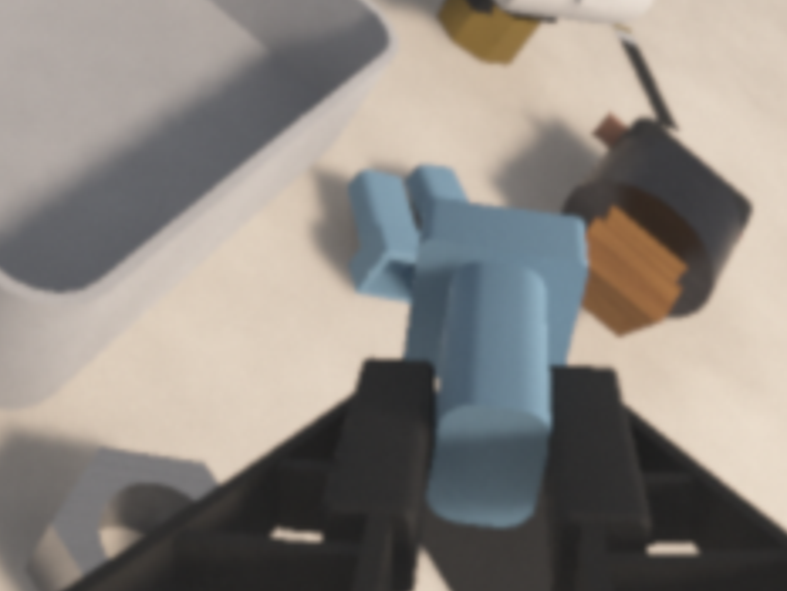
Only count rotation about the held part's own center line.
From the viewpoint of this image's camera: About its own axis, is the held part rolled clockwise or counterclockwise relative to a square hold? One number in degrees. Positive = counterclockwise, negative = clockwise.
-7
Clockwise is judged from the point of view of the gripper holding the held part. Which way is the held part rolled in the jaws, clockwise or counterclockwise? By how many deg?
clockwise, 7°
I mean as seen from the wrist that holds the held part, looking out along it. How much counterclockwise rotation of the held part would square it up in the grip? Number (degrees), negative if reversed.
+7
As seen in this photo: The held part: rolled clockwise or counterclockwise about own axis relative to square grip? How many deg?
clockwise, 7°
